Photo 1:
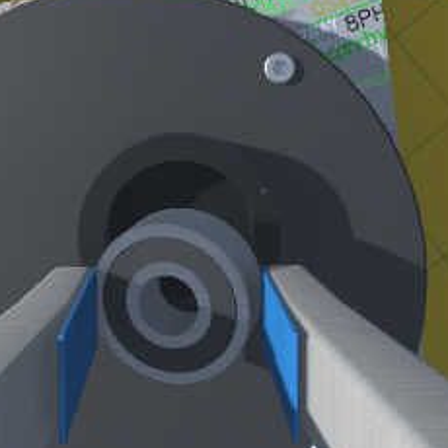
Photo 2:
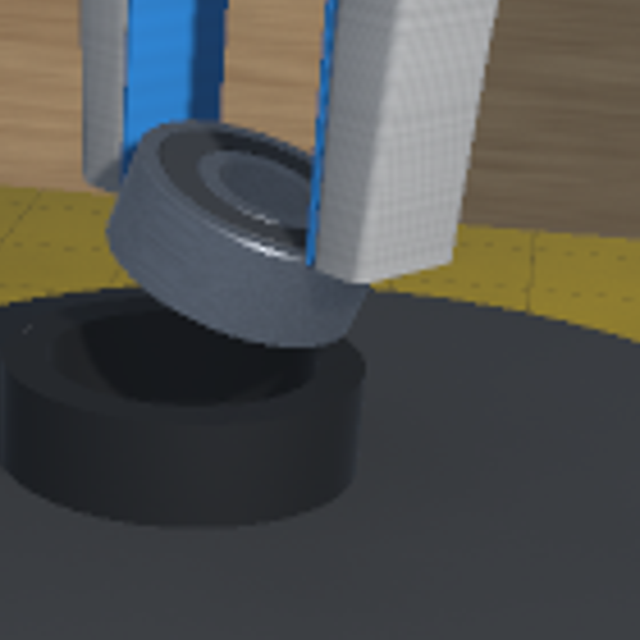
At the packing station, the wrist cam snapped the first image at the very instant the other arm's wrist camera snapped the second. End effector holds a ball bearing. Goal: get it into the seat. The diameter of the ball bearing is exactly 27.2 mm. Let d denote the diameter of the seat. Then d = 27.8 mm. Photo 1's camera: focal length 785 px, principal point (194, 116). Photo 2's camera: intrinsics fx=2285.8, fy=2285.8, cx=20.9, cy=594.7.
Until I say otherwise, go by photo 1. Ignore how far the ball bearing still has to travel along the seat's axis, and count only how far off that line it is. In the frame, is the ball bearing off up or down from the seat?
down

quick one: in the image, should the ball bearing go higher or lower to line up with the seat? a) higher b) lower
a

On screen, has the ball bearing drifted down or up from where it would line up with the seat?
Down

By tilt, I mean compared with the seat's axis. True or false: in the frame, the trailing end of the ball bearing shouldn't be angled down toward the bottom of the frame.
True

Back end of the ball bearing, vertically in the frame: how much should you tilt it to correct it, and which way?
7°, up

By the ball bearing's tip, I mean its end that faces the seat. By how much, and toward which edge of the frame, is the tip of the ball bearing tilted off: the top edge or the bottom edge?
7° toward the top edge

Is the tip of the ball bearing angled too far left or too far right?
Too far right

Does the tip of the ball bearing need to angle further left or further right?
Further left

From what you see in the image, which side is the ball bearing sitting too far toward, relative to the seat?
The right

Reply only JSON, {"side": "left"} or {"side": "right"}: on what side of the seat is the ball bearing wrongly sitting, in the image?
{"side": "right"}
